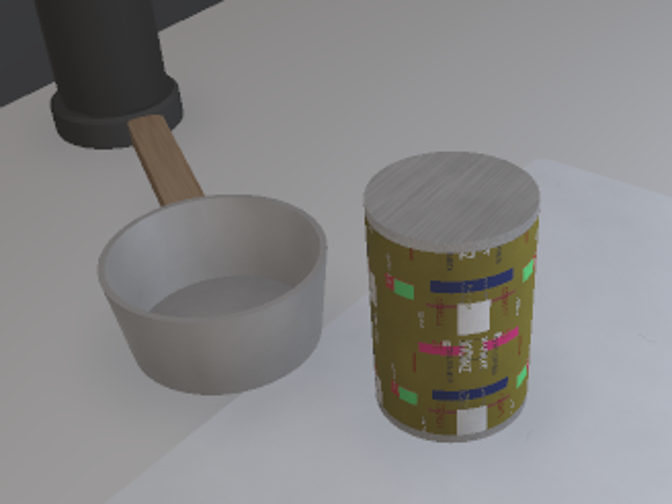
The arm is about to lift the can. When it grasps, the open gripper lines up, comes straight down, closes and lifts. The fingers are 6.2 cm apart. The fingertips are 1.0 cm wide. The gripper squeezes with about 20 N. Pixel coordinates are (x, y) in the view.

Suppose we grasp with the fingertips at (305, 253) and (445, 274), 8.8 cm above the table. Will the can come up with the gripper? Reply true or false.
false
